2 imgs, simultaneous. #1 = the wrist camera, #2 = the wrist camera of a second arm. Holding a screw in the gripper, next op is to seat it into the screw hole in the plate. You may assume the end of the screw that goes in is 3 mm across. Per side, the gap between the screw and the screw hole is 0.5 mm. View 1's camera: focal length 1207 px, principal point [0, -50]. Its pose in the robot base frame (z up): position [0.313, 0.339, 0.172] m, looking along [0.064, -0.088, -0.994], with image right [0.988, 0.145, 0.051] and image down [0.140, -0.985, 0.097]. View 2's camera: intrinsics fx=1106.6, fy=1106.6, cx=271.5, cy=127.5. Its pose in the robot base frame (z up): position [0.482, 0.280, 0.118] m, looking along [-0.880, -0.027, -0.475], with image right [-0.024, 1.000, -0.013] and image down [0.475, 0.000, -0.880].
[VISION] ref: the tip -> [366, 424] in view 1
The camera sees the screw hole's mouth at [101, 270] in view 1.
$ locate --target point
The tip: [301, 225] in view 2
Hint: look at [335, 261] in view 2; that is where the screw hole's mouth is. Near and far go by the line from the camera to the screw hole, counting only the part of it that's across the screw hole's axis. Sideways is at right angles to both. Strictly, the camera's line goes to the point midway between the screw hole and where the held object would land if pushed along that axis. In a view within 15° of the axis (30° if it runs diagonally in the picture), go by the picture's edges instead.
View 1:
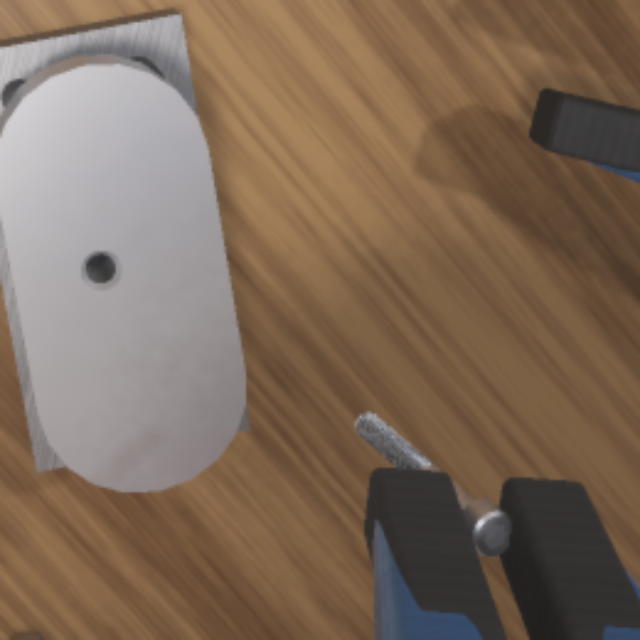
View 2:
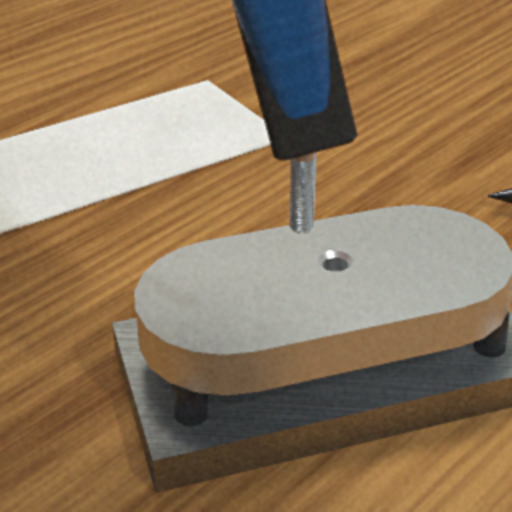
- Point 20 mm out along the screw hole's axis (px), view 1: [124, 333]
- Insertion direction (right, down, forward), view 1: [-0.05, -0.10, 0.99]
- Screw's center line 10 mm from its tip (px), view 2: [303, 164]
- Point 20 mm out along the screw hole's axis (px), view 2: [337, 147]
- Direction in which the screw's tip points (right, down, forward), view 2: [0.00, 0.76, 0.65]
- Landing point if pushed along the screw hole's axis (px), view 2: [301, 383]
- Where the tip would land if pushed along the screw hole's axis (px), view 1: [300, 333]
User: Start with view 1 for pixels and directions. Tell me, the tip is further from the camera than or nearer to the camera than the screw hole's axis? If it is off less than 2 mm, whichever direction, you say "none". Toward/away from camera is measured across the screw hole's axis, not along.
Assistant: Further
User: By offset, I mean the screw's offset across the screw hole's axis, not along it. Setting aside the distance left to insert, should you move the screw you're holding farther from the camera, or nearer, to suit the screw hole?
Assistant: Nearer
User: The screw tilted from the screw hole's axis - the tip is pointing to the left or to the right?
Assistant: Left
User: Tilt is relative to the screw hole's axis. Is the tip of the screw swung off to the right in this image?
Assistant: No.
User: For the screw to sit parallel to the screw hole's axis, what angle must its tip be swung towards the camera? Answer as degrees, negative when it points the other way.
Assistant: -6.5
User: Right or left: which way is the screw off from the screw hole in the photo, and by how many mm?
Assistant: Right, 18.8 mm
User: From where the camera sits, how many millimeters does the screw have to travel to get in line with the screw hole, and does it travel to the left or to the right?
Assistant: 18.8 mm, to the left
